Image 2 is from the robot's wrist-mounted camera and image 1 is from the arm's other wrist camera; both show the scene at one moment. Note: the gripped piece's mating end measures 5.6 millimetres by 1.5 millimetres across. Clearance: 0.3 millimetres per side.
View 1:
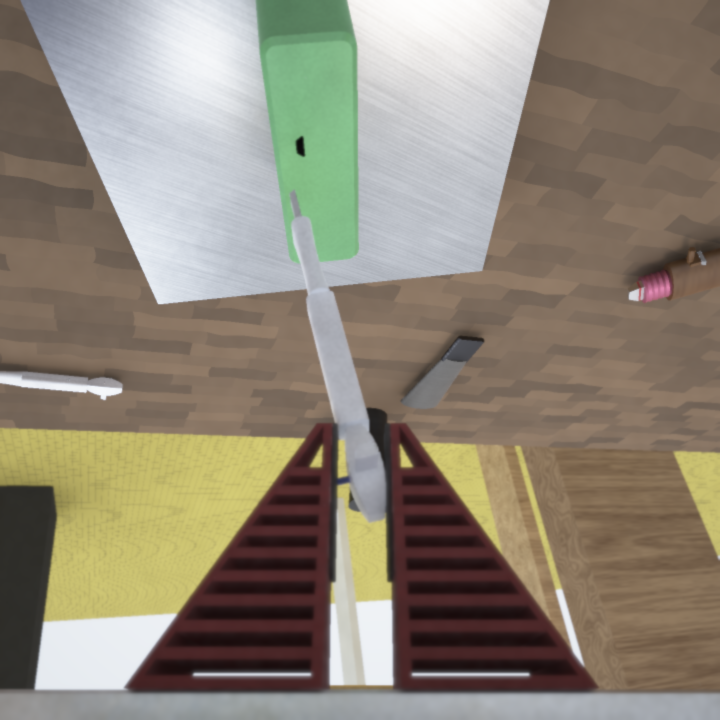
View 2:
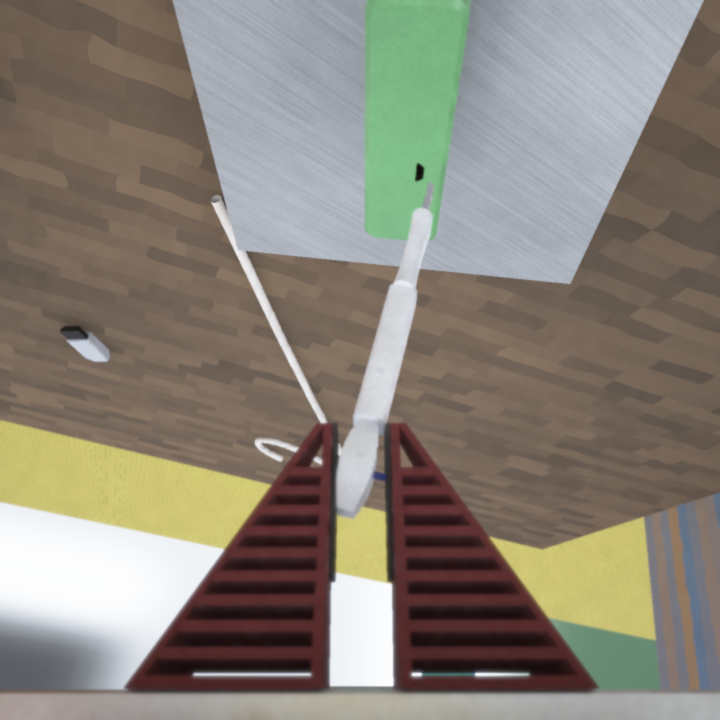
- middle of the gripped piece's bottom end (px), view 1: (292, 198)
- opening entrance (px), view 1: (300, 146)
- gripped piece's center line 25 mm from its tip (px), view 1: (313, 275)
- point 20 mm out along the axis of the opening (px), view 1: (306, 203)
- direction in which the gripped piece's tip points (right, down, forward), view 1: [-0.24, -0.83, 0.50]
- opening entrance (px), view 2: (419, 172)
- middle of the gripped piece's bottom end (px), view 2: (430, 190)
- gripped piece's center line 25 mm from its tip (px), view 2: (410, 267)
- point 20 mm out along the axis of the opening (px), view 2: (412, 230)
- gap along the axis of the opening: 12 mm
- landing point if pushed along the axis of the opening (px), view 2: (434, 156)
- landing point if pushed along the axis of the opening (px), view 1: (289, 166)
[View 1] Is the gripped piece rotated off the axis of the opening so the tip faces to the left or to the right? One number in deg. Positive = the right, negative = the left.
-6
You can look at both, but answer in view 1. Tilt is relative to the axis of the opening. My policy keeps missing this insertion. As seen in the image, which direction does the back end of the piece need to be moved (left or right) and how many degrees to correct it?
Left, 6 degrees
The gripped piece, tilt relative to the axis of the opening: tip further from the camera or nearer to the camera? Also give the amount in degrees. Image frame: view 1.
nearer, 1°
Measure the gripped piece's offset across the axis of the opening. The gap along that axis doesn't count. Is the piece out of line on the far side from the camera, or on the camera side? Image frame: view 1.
On the far side from the camera, 6 mm.
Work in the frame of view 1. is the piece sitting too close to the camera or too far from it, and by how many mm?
too far from the camera, 6 mm
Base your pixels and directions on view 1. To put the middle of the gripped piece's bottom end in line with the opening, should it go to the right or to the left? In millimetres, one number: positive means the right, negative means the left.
3
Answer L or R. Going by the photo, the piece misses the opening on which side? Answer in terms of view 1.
L
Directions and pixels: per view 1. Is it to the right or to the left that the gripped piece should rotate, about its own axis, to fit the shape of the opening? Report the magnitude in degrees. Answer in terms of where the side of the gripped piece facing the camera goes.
0°
